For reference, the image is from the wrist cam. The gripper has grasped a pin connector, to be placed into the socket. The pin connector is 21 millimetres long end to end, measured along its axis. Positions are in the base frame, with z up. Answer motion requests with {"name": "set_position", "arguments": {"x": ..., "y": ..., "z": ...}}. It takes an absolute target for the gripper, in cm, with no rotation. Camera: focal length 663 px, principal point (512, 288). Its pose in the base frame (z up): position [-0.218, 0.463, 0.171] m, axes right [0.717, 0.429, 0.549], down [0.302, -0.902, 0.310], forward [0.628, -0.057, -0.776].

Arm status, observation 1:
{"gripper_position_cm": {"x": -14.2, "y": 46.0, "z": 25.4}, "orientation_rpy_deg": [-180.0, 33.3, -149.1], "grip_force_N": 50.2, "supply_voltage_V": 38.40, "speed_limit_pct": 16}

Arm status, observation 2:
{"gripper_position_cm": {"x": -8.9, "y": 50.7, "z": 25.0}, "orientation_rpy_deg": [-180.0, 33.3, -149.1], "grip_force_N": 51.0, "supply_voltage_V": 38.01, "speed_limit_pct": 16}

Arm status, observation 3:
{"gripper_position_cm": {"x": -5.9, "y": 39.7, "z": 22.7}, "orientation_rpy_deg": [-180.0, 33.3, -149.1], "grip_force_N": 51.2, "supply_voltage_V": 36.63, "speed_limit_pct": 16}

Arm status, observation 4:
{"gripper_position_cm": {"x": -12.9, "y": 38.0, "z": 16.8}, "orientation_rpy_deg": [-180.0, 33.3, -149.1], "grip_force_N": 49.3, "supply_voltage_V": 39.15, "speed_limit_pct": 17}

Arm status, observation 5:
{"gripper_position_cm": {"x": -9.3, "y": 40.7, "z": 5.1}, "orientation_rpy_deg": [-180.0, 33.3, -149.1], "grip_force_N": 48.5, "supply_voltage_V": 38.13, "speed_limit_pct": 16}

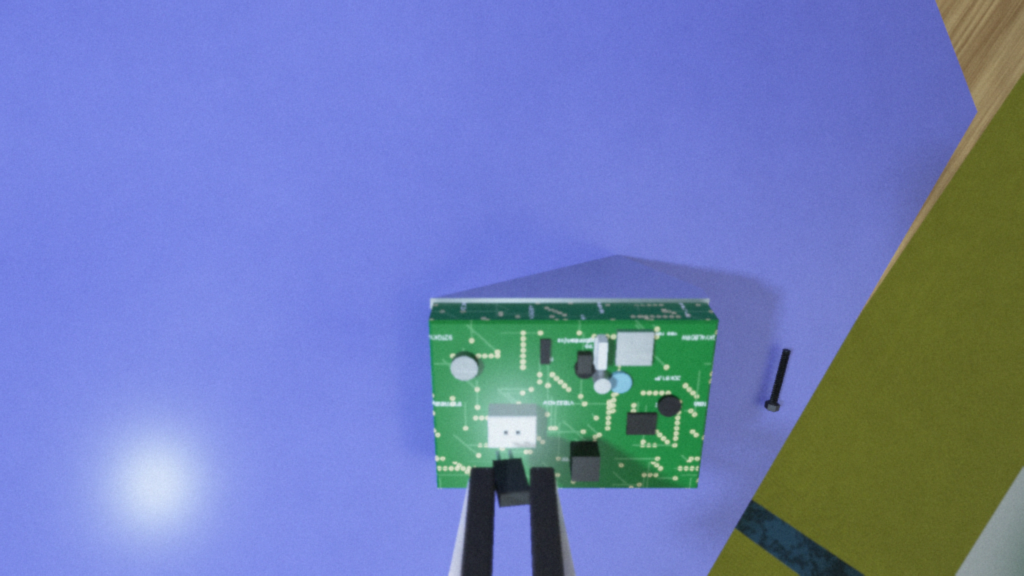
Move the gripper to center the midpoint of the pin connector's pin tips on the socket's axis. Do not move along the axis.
{"name": "set_position", "arguments": {"x": -9.1, "y": 40.8, "z": 5.2}}
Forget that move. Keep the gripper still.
{"name": "set_position", "arguments": {"x": -9.3, "y": 40.7, "z": 5.1}}
